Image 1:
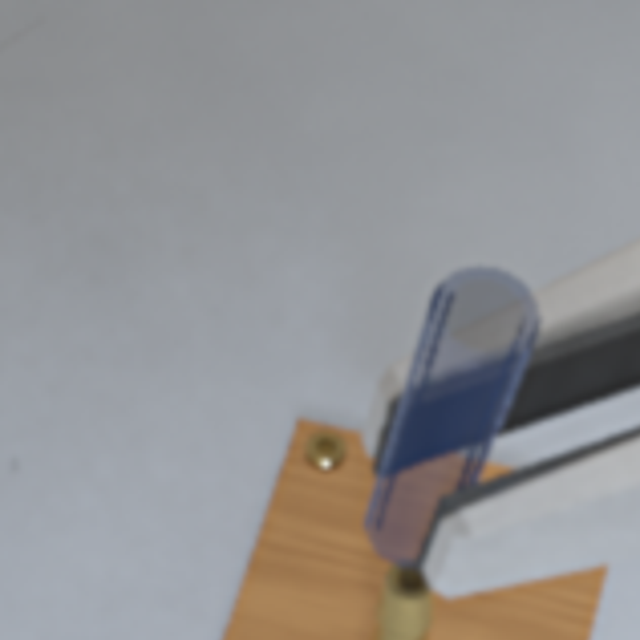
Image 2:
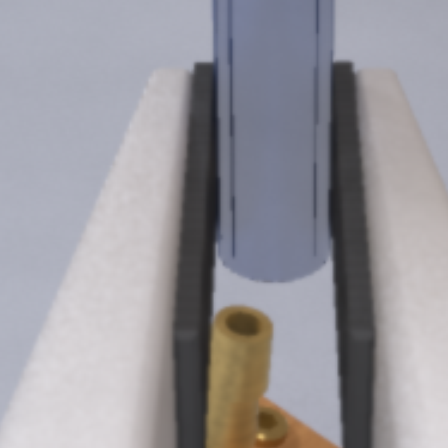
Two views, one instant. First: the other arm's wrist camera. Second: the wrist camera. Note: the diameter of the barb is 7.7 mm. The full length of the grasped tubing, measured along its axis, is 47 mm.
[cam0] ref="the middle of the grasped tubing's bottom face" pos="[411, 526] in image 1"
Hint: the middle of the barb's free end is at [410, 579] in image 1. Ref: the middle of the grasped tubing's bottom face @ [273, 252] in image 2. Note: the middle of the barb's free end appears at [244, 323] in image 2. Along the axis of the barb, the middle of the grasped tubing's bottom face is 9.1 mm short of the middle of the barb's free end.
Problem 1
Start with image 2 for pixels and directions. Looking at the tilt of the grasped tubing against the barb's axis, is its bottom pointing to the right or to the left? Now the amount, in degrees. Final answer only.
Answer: Right, 10.5 degrees

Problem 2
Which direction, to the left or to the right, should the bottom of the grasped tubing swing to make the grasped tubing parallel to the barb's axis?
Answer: Left
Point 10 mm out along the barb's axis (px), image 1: [418, 530]
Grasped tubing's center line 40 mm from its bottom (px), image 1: [471, 351]
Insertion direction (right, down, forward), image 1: [0.01, 0.45, 0.89]
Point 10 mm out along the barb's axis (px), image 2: [261, 244]
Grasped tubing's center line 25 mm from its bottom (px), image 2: [273, 25]
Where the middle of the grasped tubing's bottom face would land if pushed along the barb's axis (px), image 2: [257, 324]
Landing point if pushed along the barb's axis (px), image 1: [404, 571]
